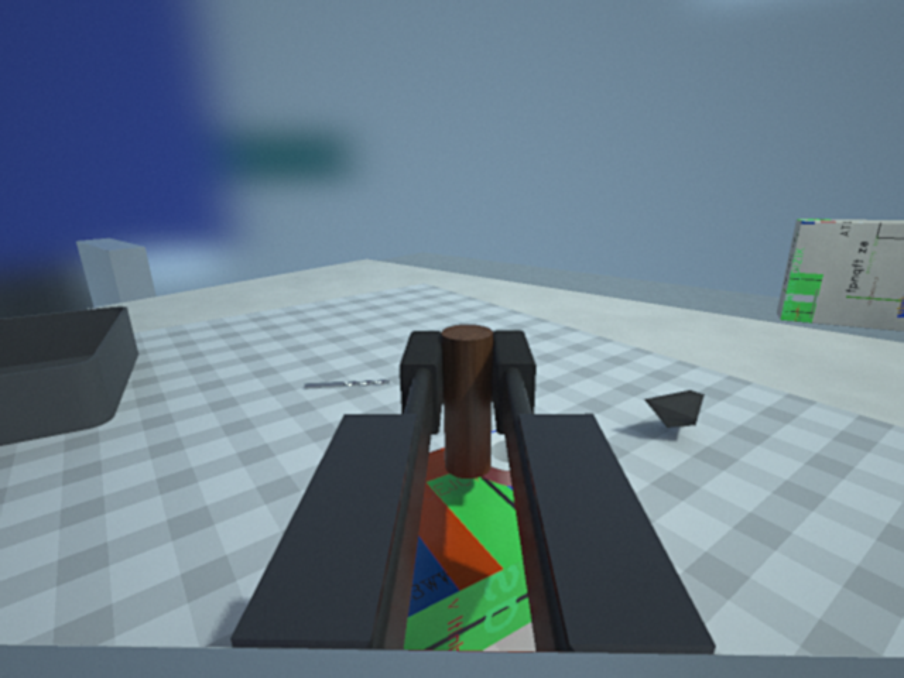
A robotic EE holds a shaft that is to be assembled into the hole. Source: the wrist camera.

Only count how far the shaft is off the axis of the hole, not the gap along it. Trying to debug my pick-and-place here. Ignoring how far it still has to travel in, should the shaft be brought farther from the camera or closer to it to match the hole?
Farther
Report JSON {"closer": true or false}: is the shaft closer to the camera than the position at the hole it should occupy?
{"closer": true}
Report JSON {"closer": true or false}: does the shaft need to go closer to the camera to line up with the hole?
{"closer": false}
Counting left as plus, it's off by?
15 mm
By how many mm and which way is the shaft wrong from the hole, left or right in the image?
15 mm left
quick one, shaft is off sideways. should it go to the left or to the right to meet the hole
to the right
